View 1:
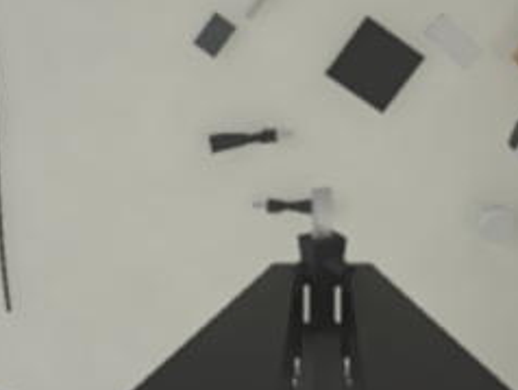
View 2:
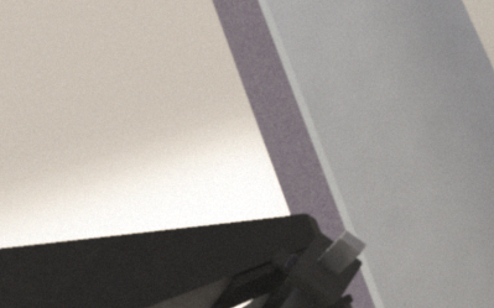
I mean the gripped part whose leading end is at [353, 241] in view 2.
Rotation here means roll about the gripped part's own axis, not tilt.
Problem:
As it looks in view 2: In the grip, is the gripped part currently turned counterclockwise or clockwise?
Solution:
Counterclockwise

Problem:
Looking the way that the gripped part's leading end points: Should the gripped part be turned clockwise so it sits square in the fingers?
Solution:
No

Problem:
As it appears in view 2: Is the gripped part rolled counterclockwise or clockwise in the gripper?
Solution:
Counterclockwise
